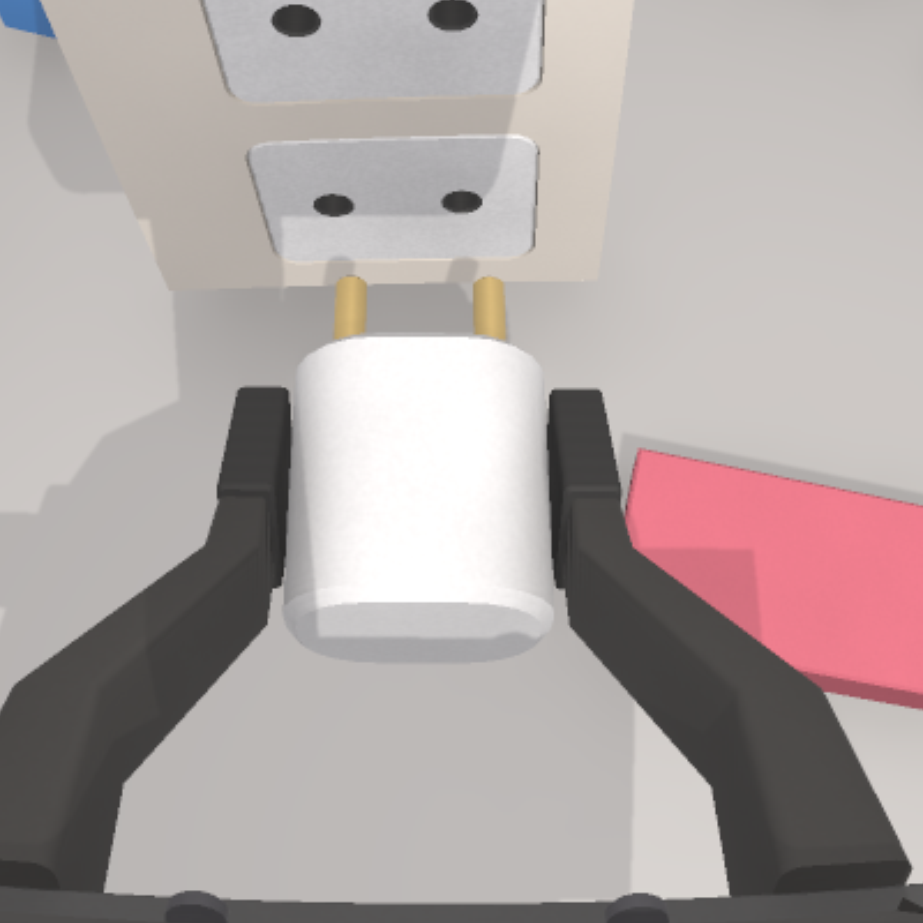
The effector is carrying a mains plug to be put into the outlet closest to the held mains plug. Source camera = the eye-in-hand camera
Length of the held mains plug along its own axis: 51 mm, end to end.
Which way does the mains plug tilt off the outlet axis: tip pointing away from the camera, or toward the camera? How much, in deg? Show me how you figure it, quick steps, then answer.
If it were straight, the mains plug would be seen about 60° from end-on
It's seen about 56° from end-on
Its back end leans 60 - 56 = 4° toward the camera, so its tip points away from the camera
Answer: Away, 4 deg
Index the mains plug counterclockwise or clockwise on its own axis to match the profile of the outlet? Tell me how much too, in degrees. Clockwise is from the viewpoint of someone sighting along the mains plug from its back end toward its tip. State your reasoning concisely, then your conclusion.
Across its tip, its midline runs from x=336, y=282 to x=503, y=283
Matched to the outlet, that would run from x=337, y=285 to x=503, y=280
So it's rolled about 3° clockwise
Answer: Counterclockwise, 3 deg
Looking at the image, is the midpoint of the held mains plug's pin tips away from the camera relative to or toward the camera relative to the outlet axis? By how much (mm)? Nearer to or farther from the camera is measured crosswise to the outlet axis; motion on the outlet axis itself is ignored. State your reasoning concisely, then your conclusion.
Tip at x=420, y=282, outlet at x=397, y=203
Gap along the axis ≈ 16.0 mm
Pushed straight in, it lands at x=420, y=187
Its miss has a component of 16.7 px toward the camera
Scale that way ≈ 3.8 px/mm
Offset = 16.7 / 3.8 = 4.4 mm
Answer: Toward, 4.4 mm
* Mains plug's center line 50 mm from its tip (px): x=418, y=627
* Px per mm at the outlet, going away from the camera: 3.7
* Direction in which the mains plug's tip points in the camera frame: [0.01, -0.90, 0.44]
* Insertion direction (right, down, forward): [0.01, -0.93, 0.38]
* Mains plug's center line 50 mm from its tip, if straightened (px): x=417, y=635
